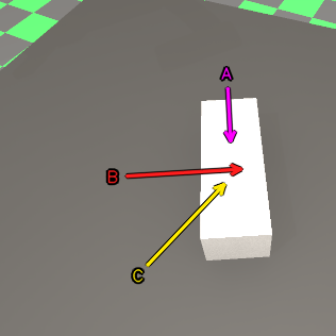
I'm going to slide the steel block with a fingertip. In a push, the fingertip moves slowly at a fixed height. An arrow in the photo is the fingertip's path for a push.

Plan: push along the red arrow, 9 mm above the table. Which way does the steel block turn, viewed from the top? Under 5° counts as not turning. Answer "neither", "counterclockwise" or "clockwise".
clockwise
